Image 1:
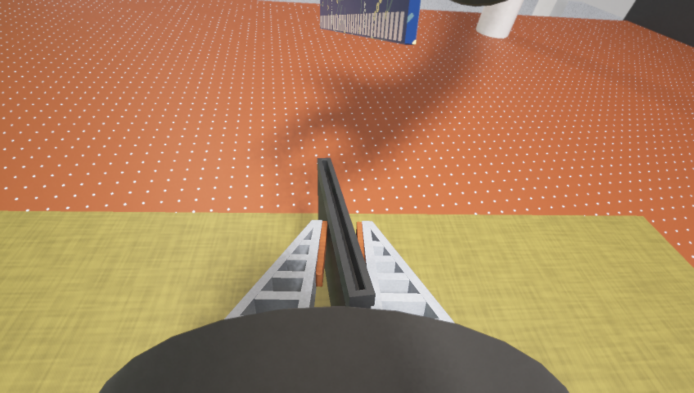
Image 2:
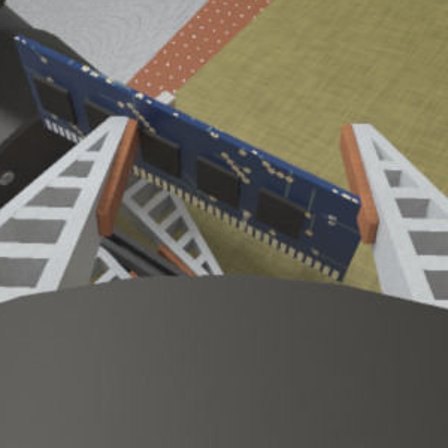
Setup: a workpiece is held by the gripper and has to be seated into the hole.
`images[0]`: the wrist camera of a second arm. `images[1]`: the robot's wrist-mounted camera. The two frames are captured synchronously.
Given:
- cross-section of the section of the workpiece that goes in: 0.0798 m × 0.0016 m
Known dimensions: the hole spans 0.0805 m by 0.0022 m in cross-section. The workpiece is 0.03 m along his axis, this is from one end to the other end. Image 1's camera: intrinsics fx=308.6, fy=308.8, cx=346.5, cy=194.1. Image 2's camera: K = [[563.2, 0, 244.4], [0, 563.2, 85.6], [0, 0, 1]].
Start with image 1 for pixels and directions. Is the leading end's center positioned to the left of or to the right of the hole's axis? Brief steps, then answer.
Leading end at (346, 33), hole at (336, 203)
Gap along the axis ≈ 53.7 mm
Pushed straight in, it lands at (341, 214)
Its miss has a component of 5.1 px to the right
Scale that way ≈ 2.91 px/mm
Offset = 5.1 / 2.91 = 1.8 mm
Final answer: Right
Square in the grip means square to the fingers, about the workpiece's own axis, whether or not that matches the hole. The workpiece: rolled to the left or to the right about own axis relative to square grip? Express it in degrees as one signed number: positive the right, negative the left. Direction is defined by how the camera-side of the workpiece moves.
-27
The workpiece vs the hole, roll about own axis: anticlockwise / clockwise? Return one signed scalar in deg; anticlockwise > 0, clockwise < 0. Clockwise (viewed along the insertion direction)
3
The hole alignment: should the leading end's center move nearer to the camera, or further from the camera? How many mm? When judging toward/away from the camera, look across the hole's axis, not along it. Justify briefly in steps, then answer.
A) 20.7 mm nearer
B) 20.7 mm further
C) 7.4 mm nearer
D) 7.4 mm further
Image 1: leading end at (346, 33), hole at (336, 203)
Image 2: leading end at (181, 195), hole at (208, 299)
Let g be the gap along the axis, d the offset away from image 1's camera, and s the offset to the right in image 1
s ≈ 1.7 mm
In image 1 it looks 42.4 mm out along the axis: 0.86 g + 0.52 d = 42.4
In image 2 it looks 22.3 mm out along the axis: 0.35 g - 0.63 d - 0.69 s = 22.3
Solving: g = 53.8 mm, d = -7.4 mm
Final answer: D
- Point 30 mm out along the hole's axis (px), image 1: (338, 119)
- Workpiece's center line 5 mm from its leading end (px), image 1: (347, 9)
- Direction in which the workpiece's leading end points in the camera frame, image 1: [-0.03, 0.87, 0.49]
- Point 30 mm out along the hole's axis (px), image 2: (208, 255)
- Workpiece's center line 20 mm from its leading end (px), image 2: (178, 144)
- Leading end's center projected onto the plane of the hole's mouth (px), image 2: (187, 287)
